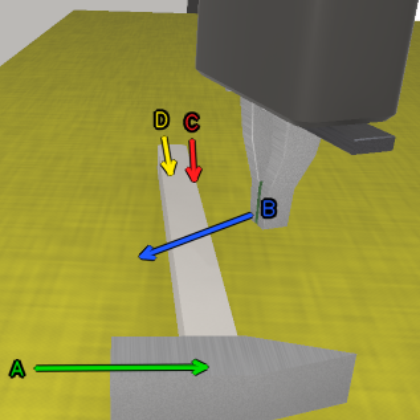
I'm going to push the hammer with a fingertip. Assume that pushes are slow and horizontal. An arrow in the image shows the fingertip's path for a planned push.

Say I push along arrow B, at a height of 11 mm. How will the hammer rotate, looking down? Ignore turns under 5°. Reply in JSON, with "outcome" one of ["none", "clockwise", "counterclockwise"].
{"outcome": "counterclockwise"}
